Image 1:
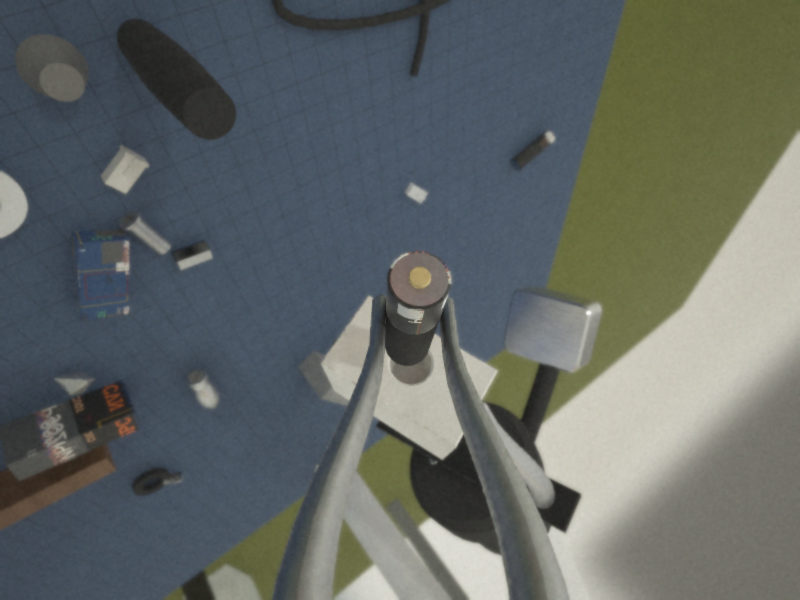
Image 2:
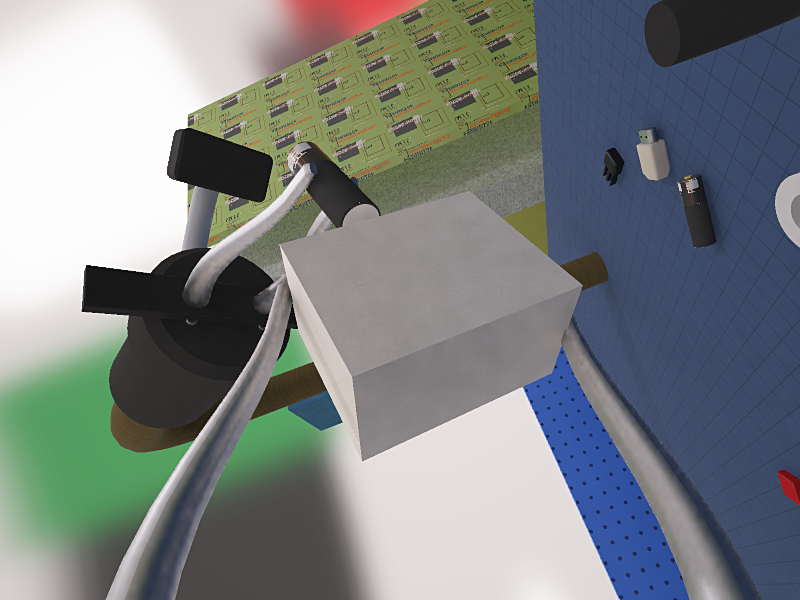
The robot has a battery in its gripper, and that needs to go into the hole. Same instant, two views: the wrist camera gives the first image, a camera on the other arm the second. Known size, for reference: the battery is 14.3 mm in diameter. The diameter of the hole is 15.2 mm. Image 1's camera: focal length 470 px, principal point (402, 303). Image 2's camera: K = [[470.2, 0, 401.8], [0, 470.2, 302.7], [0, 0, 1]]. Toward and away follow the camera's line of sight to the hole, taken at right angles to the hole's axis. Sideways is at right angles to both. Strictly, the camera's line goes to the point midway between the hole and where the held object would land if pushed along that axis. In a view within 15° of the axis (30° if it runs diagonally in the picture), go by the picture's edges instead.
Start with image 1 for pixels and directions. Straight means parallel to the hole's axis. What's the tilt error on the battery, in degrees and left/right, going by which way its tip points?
2° left
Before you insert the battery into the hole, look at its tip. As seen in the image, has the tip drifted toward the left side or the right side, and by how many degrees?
The left side, 2 degrees
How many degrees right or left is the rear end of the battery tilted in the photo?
2° right.
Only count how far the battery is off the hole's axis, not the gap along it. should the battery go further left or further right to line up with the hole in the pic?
further right
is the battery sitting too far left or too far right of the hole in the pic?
too far left
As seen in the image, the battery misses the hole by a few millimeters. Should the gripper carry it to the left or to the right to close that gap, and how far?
To the right, 2.0 mm
